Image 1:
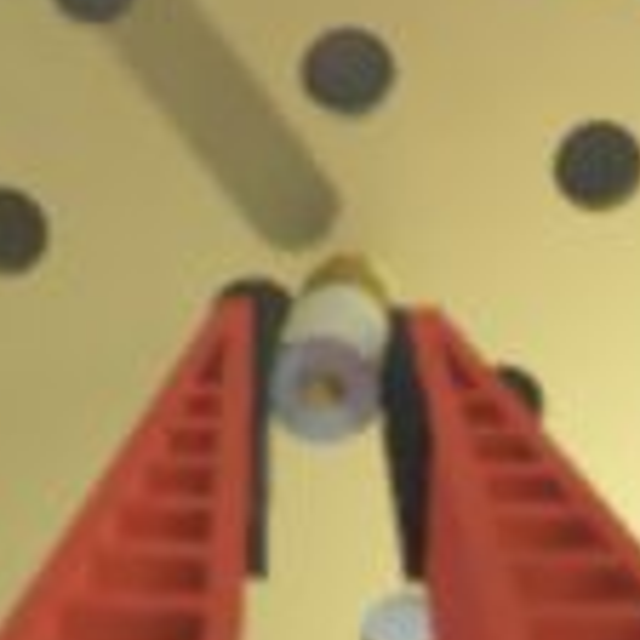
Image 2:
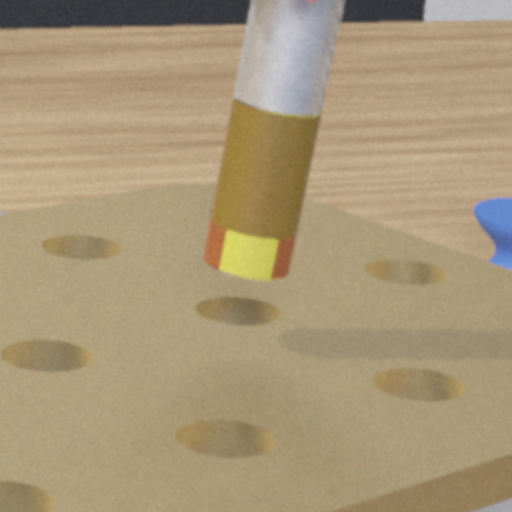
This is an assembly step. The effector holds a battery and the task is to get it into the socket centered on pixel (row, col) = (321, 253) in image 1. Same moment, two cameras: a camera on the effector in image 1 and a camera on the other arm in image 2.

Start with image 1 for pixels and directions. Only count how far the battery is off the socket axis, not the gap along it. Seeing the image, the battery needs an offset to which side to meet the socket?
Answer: The left
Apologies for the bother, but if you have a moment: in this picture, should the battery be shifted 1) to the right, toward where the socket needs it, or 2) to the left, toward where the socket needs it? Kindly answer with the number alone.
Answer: 2
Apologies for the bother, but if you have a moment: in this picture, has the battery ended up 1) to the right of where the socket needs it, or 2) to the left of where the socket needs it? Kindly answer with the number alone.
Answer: 1
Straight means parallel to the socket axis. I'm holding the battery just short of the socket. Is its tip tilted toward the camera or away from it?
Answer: Away from the camera.
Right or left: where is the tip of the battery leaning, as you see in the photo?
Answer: right
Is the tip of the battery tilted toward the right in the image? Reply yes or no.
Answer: yes
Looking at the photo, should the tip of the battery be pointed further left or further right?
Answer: It should be pointed further left.
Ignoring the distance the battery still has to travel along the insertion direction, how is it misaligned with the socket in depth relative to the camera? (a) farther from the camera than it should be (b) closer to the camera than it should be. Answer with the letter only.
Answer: b
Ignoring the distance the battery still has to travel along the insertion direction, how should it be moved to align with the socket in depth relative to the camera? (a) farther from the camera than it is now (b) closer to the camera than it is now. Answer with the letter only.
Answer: a
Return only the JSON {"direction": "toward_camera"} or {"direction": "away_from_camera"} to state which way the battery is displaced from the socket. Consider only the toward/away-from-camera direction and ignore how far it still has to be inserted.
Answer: {"direction": "toward_camera"}
